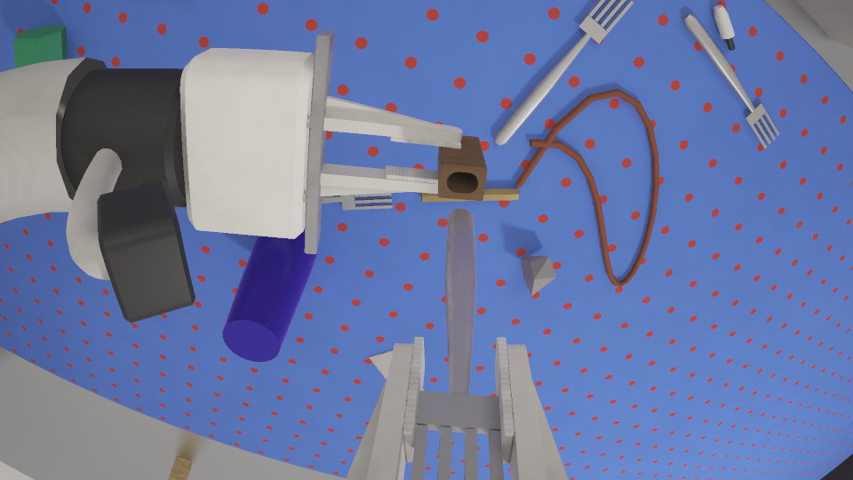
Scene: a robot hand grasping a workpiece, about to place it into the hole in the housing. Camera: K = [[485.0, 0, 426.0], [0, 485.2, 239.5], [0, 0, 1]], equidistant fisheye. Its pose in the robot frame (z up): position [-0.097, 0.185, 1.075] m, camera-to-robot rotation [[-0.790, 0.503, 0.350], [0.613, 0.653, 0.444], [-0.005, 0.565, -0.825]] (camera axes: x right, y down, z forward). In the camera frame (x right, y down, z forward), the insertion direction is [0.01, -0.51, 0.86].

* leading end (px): [460, 213]
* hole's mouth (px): [462, 182]
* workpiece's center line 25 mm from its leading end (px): [460, 243]
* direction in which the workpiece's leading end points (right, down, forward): [0.06, -0.48, 0.87]
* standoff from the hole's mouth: 11.1 mm
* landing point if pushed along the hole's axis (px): [459, 200]
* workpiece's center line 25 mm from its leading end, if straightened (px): [464, 245]

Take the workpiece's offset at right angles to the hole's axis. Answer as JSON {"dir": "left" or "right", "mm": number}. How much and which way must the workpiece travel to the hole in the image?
{"dir": "right", "mm": 2.1}

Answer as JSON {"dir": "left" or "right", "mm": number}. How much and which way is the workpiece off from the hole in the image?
{"dir": "left", "mm": 2.1}

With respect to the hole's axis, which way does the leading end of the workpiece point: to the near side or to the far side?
far side

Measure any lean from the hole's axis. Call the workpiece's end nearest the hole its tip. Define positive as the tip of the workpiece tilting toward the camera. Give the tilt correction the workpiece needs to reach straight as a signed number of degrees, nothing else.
2

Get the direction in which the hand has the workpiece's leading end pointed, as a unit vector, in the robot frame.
[0.01, 0.11, -0.99]

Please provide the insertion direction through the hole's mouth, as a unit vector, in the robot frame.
[0.03, 0.06, -1.00]

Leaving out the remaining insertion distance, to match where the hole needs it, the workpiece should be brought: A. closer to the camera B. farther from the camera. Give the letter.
A

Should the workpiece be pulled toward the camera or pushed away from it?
pulled

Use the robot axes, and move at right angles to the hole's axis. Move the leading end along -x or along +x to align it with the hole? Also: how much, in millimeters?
-x, 5.9 mm

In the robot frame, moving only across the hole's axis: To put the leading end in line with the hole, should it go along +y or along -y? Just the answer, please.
-y

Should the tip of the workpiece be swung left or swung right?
It should be swung left.
